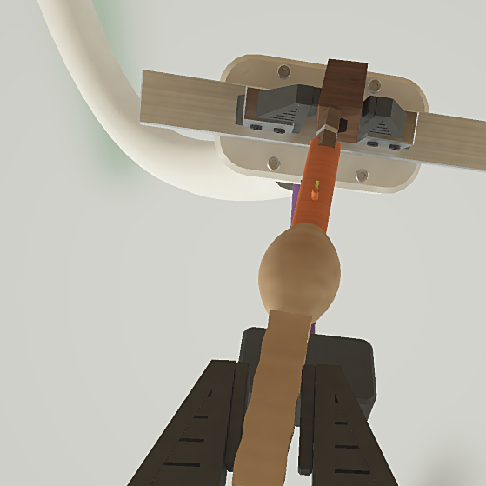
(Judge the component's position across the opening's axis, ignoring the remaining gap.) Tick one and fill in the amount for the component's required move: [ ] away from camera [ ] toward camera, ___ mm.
Away from camera, 4 mm

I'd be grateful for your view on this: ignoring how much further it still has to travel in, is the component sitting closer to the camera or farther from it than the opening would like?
closer

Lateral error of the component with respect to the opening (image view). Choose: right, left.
Left
